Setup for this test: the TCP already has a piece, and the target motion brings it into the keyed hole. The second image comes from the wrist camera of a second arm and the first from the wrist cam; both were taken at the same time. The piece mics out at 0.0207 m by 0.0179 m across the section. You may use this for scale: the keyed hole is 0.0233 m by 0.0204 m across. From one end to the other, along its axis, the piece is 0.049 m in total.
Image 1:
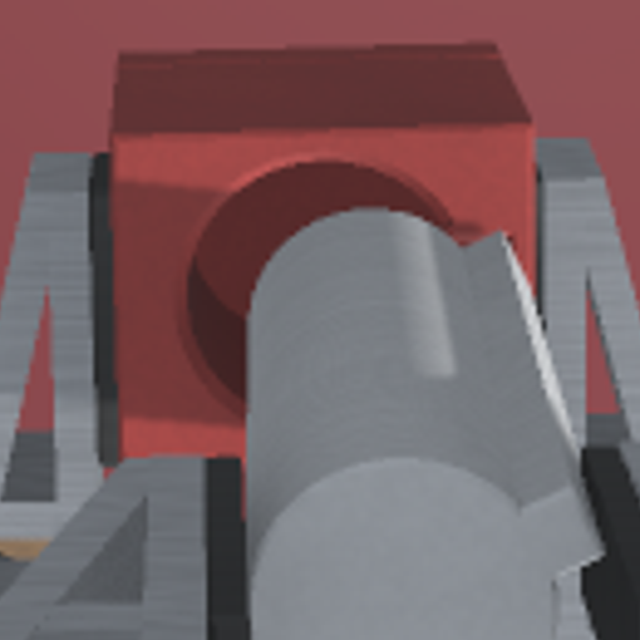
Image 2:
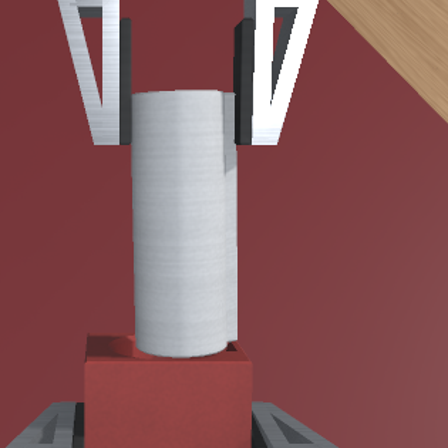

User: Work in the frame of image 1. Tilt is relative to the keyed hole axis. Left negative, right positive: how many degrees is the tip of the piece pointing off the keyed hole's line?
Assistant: 2°
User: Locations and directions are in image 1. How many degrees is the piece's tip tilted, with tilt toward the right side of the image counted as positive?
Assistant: 2°
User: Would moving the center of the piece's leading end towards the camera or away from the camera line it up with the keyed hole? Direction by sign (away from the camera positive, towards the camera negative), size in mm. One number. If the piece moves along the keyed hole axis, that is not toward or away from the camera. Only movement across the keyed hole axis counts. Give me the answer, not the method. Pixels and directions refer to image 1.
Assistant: -2.5
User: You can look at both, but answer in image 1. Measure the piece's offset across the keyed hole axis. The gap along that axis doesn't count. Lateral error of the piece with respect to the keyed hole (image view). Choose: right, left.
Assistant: Right
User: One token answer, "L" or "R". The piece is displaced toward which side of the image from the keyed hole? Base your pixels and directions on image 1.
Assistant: R
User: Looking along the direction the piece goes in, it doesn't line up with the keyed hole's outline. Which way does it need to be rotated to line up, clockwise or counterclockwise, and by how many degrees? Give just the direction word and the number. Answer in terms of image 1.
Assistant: clockwise 25
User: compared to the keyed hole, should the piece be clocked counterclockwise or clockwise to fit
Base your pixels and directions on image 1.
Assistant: clockwise
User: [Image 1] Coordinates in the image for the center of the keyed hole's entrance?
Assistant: [325, 298]
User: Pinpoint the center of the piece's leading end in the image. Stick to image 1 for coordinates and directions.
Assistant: [370, 324]
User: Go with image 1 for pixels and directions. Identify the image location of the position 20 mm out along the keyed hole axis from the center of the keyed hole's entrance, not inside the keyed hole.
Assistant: [339, 390]
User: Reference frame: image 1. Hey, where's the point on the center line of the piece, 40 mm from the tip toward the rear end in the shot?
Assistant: [394, 544]
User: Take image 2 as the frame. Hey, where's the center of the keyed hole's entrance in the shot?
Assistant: [163, 345]
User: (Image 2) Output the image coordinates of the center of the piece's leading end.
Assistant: [181, 346]
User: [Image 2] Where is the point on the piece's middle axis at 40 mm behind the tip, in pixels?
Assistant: [177, 141]
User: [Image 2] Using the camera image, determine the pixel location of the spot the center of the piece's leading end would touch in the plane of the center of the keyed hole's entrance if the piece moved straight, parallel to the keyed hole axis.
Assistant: [180, 348]
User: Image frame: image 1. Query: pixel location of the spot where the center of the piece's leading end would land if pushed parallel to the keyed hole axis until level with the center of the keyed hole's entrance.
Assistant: [369, 323]
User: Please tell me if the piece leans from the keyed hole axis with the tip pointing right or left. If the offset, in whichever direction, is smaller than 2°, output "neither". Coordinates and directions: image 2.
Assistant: neither
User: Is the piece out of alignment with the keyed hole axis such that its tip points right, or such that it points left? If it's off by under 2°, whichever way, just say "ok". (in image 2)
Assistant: ok
